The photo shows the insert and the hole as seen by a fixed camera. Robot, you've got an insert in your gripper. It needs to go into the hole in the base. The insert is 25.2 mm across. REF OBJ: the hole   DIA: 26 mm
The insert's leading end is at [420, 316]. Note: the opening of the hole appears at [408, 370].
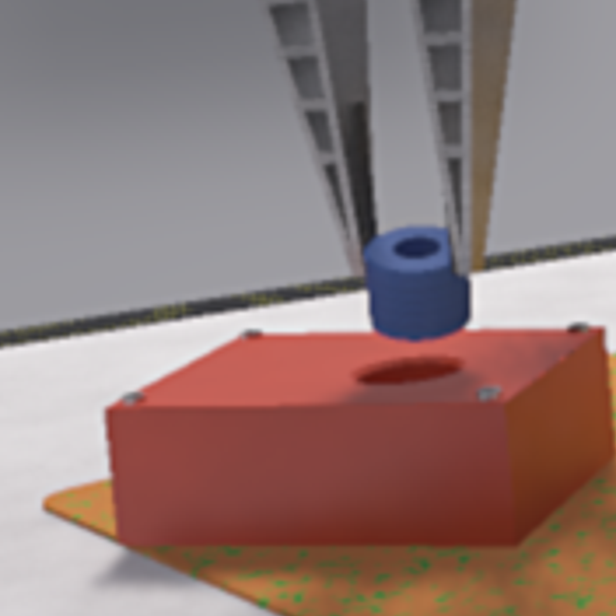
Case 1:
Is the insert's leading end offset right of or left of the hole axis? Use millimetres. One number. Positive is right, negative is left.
4.3
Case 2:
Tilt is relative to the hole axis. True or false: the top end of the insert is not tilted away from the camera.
True
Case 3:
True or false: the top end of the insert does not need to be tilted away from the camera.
False
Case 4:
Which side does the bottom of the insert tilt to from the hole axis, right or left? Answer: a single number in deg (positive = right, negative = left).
-2
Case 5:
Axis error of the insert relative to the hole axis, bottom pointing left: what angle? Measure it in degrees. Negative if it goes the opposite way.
2
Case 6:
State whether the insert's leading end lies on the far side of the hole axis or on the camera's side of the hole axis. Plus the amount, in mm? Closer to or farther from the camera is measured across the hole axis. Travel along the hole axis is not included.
Can't tell exactly from this view: somewhere between 12.0 mm to the camera's side and 4.0 mm to the far side. I'd look again from closer, or from another side.
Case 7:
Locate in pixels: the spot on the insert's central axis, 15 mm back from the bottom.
[417, 261]
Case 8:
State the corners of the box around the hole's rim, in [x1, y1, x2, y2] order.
[354, 357, 461, 383]
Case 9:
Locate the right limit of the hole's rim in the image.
[461, 364]
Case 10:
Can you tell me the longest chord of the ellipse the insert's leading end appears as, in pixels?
105 px
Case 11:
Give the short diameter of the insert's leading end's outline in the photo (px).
50 px
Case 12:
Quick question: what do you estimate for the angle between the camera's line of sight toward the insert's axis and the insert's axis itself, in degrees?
61°
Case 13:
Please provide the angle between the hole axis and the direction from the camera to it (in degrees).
77°
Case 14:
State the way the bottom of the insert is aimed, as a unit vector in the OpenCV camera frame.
[-0.01, 0.92, 0.40]
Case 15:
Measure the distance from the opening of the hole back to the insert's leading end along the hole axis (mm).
13.9 mm
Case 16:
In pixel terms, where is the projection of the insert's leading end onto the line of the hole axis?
[402, 314]
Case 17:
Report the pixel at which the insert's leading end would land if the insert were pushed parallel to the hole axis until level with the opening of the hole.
[426, 372]
